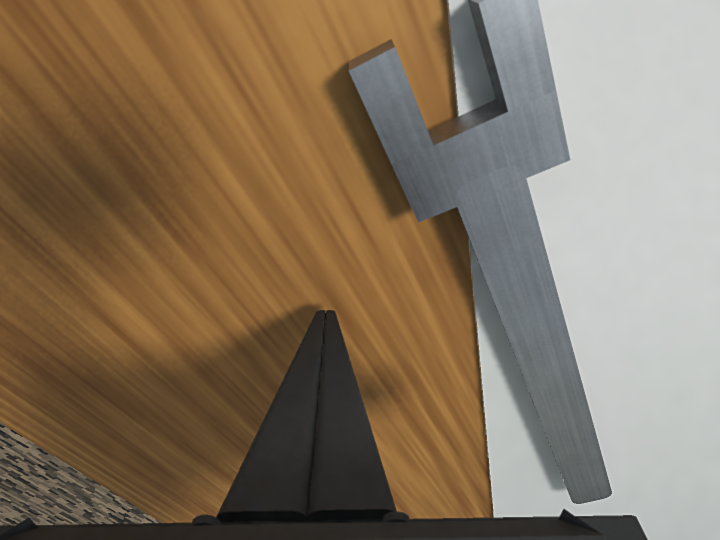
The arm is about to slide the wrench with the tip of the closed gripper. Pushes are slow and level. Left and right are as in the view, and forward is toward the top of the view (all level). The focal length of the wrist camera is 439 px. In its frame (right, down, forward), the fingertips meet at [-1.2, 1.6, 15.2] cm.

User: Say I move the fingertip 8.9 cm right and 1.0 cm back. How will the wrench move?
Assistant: It slides along with almost no turn.

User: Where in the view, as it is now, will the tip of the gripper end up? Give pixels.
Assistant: [574, 334]

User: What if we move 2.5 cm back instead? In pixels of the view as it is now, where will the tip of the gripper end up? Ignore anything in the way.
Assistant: [329, 364]
